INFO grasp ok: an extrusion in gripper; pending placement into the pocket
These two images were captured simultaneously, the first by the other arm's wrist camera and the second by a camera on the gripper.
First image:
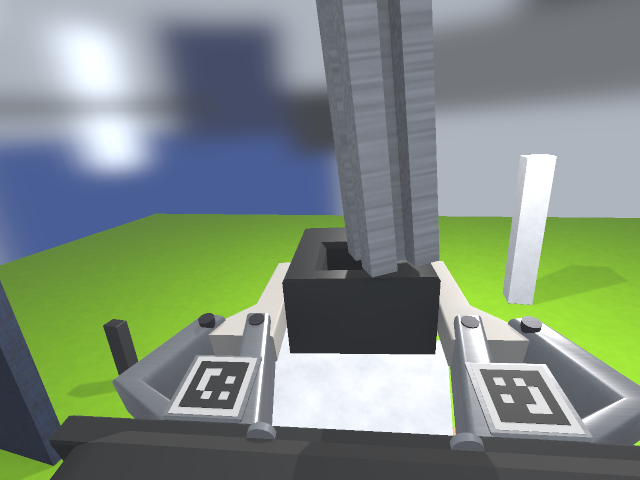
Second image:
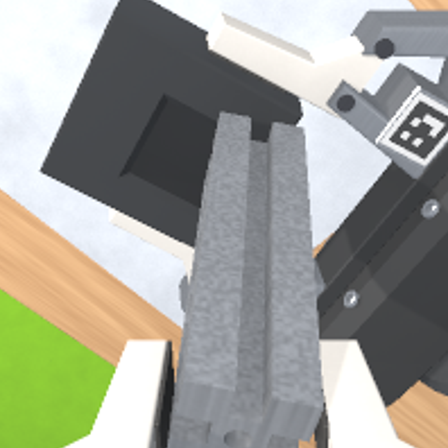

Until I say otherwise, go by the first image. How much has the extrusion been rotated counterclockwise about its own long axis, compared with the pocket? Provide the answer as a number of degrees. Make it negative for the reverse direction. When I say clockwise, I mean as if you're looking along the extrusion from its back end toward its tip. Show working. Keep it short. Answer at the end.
Across its tip, its midline runs from [359, 263] to [420, 249]
Matched to the pocket, that would run from [357, 259] to [424, 252]
So it's rolled about 18° counterclockwise
Answer: +18

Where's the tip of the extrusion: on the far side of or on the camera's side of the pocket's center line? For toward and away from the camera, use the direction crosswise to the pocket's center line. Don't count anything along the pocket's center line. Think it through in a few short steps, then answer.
The first image: tip at [390, 256], pocket at [354, 253]
The second image: tip at [252, 157], pocket at [184, 160]
Let g be the gap along the axis, d the offset away from the first image's camera, and s the offset to the right in the first image
s ≈ 11.4 mm
In the first image it looks -1.0 mm out along the axis: 0.92 g + 0.38 d - 0.02 s = -1.0
In the second image it looks 16.2 mm across the axis (right is positive): -0.91 d + 0.43 s = 16.2
Solving: g = 4.3 mm, d = -12.4 mm
Answer: camera's side

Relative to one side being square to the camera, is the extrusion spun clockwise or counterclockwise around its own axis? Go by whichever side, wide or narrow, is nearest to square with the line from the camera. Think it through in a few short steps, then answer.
Across its tip, its midline runs from [359, 263] to [420, 249]
Square to the camera, that would run from [357, 258] to [425, 254]
So it's rolled about 23° counterclockwise
Answer: counterclockwise

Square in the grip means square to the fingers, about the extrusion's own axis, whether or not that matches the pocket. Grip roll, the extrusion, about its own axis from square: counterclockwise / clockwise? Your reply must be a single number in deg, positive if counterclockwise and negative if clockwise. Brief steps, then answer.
Across its tip, its midline runs from [359, 263] to [420, 249]
Square in the fingers, that would run from [362, 266] to [416, 247]
So it's rolled about 13° clockwise
Answer: -13

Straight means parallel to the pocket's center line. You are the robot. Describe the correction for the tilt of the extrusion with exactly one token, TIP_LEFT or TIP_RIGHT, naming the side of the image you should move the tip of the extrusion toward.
TIP_LEFT

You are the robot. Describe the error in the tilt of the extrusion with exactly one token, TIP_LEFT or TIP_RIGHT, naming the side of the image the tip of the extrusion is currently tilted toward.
TIP_RIGHT
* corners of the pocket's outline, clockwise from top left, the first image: [326, 243], [383, 242], [390, 266], [321, 267]
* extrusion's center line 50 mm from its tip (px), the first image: [375, 72]
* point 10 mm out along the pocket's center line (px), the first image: [354, 226]
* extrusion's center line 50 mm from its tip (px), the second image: [246, 282]
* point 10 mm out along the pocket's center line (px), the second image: [182, 177]
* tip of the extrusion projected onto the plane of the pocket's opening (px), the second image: [252, 150]
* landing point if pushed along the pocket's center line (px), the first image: [390, 269]

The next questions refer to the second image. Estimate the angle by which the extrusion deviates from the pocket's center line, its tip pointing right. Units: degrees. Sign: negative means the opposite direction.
+2

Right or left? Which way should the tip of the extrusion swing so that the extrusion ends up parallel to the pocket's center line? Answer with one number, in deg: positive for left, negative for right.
+2
